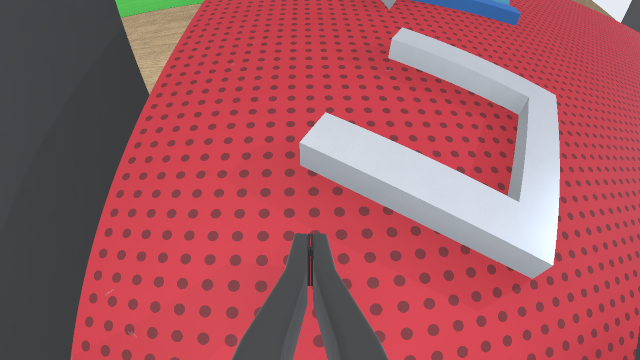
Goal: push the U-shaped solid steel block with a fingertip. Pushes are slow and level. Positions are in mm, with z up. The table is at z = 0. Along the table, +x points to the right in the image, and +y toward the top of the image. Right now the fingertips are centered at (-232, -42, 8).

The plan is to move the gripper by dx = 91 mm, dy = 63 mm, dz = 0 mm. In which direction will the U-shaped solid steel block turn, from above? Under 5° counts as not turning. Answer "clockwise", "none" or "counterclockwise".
none
